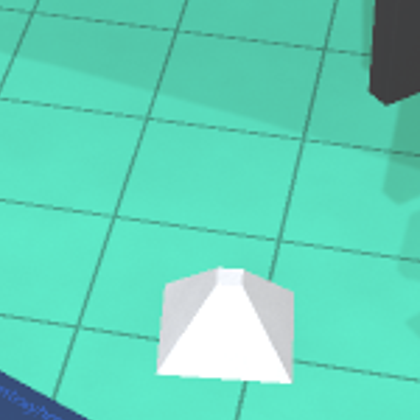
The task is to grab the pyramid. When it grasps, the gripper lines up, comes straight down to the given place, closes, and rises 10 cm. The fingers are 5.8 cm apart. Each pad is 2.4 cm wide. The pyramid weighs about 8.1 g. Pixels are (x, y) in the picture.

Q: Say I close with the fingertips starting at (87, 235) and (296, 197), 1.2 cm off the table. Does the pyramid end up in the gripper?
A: No
